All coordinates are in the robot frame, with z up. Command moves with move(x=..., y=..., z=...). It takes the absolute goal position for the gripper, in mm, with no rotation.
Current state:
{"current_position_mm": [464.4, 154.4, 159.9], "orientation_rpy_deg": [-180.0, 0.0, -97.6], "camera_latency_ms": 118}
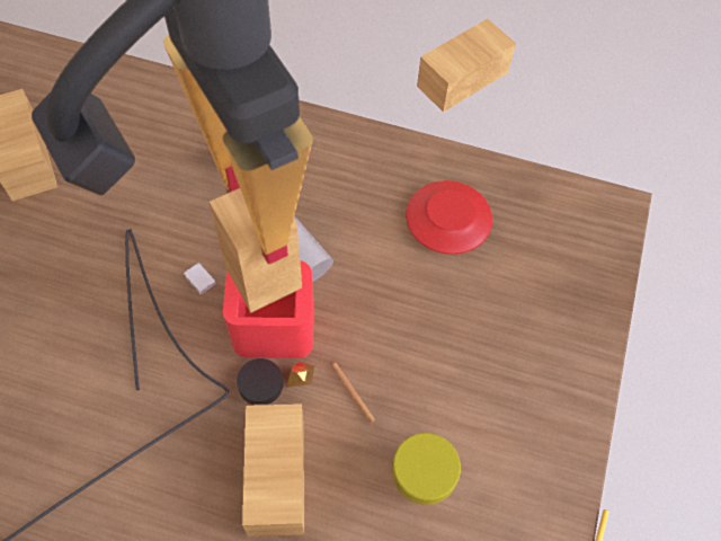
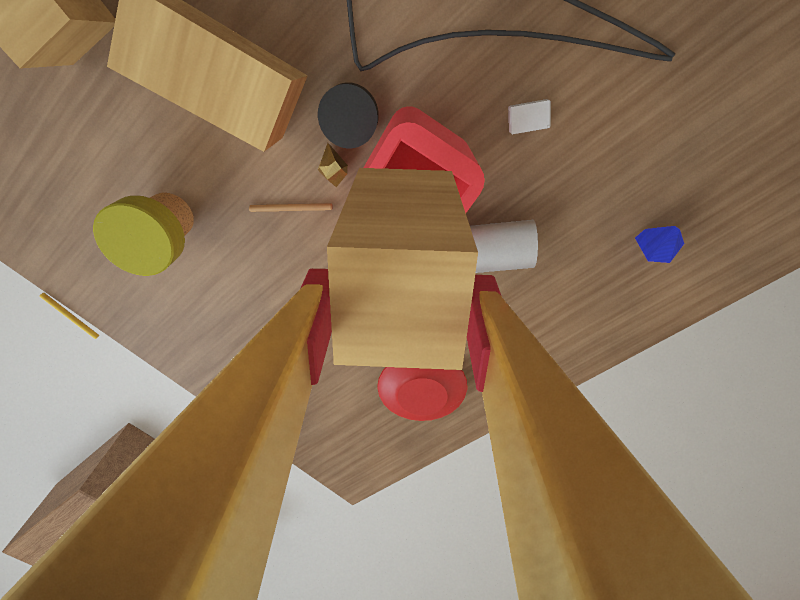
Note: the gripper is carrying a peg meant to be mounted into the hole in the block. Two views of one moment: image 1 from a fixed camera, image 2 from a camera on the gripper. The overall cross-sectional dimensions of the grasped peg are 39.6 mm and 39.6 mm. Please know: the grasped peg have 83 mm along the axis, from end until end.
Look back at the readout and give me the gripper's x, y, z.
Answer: [464.4, 154.4, 159.9]
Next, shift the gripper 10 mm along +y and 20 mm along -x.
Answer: move(x=444.4, y=164.4, z=159.9)
